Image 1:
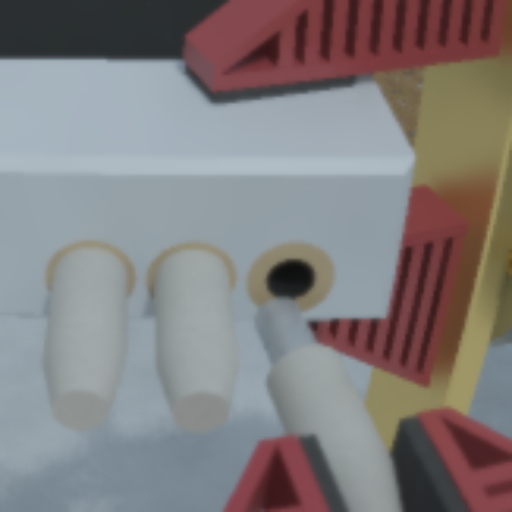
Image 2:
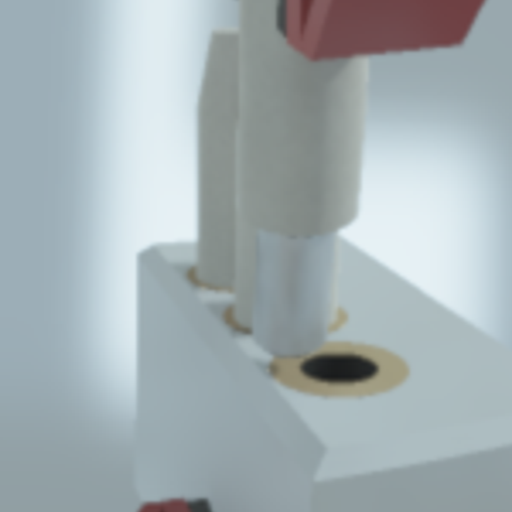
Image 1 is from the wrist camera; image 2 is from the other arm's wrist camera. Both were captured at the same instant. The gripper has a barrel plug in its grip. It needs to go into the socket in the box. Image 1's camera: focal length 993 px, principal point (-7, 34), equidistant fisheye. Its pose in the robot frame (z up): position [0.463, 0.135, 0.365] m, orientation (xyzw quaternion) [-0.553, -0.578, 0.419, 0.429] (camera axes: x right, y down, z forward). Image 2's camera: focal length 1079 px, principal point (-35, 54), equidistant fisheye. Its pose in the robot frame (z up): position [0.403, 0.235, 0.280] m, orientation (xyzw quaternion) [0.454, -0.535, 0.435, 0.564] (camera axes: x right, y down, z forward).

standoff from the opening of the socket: 1.7 mm
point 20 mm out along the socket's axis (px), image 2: (348, 94)
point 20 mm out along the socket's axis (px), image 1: (315, 394)
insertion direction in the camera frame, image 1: [0.12, -0.36, 0.92]
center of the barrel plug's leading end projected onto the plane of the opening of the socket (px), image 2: (287, 365)
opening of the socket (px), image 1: (290, 279)
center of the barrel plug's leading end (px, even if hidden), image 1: (274, 311)
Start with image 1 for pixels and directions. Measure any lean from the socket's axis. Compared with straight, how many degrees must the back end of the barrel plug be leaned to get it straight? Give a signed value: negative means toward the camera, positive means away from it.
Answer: -5°
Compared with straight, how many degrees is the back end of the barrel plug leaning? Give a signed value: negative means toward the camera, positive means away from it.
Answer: +5°
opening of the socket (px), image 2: (339, 368)
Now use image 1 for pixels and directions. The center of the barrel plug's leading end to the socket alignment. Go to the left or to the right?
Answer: right
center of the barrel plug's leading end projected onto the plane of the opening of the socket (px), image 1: (273, 303)
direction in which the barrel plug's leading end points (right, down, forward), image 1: [-0.06, -0.39, 0.92]
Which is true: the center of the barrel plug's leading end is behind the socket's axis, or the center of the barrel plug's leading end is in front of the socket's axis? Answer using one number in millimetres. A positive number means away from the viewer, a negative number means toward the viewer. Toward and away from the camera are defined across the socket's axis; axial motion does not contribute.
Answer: 2.8
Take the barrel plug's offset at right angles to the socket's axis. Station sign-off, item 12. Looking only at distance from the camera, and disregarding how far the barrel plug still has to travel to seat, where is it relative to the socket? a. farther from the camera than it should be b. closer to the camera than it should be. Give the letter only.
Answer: a
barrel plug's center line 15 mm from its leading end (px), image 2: (300, 153)
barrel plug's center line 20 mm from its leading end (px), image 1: (330, 433)
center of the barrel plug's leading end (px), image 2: (288, 344)
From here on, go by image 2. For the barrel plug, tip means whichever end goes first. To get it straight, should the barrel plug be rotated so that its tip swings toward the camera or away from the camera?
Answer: Toward the camera
